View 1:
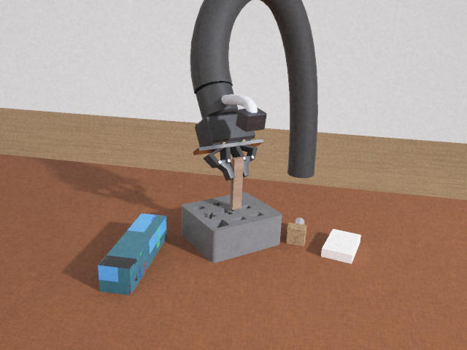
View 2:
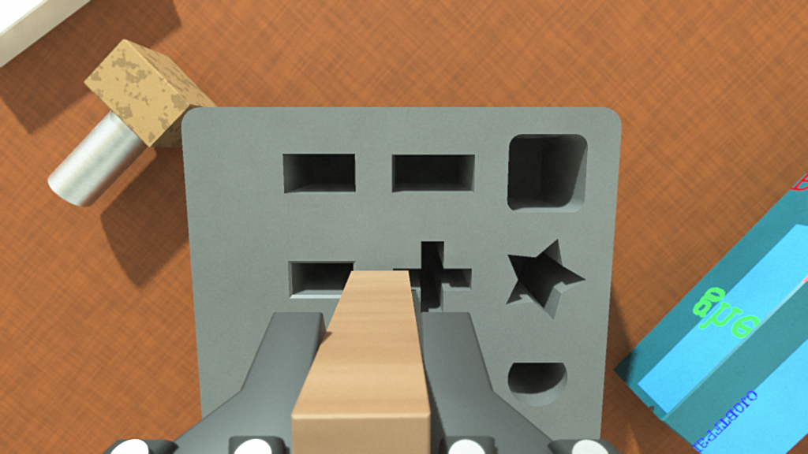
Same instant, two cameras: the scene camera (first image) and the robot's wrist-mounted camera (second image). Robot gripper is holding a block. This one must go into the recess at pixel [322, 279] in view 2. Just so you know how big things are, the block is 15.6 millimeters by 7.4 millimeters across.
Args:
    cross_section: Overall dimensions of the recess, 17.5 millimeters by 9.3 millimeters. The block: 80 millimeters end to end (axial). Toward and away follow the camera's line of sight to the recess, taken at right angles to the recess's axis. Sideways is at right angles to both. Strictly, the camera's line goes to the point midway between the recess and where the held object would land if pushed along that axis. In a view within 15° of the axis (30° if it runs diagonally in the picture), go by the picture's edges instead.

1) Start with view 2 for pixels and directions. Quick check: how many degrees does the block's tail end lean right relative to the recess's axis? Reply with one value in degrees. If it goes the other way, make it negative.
0
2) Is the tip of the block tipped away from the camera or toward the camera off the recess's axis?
away
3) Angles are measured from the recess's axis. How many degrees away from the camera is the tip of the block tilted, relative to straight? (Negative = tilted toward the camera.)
3°
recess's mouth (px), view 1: (244, 207)
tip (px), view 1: (235, 208)
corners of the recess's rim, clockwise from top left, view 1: (238, 207), (247, 205), (251, 207), (241, 209)
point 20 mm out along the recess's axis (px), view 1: (245, 195)
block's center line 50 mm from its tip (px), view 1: (237, 177)
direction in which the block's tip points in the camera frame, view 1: [-0.03, 0.93, 0.36]
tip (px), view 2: (380, 283)
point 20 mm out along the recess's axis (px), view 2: (308, 301)
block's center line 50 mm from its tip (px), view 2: (372, 350)
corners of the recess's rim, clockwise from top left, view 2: (290, 263), (353, 263), (353, 295), (291, 295)
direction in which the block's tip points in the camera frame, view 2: [-0.02, -0.11, 0.99]
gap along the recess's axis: 2.0 mm
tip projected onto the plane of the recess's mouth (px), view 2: (380, 281)
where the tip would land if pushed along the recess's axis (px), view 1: (235, 209)
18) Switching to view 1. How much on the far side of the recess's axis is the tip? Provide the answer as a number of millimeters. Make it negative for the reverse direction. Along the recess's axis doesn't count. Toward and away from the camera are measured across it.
-8.7
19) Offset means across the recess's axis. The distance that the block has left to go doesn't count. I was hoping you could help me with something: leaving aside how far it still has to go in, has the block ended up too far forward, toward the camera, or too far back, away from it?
forward
